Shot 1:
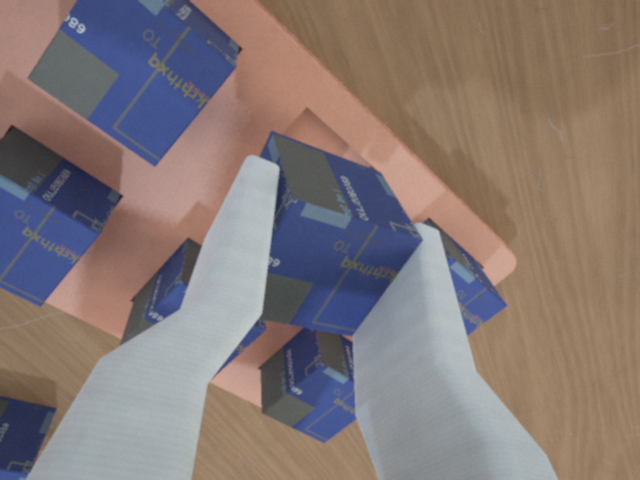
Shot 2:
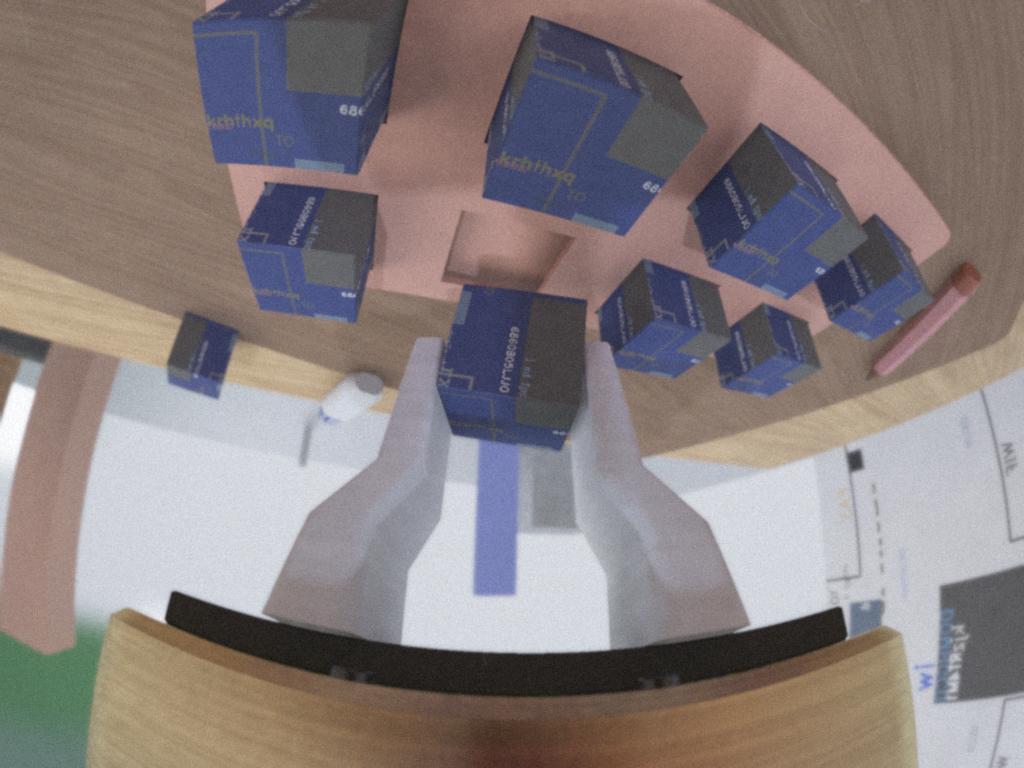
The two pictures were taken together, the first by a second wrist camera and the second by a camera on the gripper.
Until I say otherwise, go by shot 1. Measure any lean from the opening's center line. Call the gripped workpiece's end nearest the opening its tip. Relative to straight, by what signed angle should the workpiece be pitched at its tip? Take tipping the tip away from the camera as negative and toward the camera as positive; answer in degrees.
-7°
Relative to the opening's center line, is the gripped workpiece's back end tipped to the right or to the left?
Right
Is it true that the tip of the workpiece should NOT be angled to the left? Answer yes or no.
yes
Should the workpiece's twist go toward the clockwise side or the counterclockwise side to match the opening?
clockwise
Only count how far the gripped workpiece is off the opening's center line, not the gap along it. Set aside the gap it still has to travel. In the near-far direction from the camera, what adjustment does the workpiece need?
Move it farther from the camera.
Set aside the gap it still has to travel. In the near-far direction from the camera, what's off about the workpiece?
It's too near the camera.
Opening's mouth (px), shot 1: [309, 182]
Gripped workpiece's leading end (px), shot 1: [301, 202]
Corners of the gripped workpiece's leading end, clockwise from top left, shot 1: [271, 129], [380, 171], [325, 259], [222, 232]
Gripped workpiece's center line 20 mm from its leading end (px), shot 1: [322, 266]
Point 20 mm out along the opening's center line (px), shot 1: [319, 224]
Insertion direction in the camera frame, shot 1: [-0.12, -0.53, 0.84]
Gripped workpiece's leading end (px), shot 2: [523, 325]
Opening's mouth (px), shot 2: [503, 260]
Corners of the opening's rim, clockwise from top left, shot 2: [461, 209], [576, 237], [535, 300], [440, 281]
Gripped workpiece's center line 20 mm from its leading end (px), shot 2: [508, 409]
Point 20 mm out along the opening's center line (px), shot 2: [500, 332]
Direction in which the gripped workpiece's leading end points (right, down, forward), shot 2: [0.15, -0.88, 0.45]
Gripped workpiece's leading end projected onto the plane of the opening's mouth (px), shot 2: [523, 265]
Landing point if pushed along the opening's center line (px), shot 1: [294, 167]
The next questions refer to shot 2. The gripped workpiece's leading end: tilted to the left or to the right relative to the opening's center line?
Right
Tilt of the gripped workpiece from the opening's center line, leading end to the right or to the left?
Right
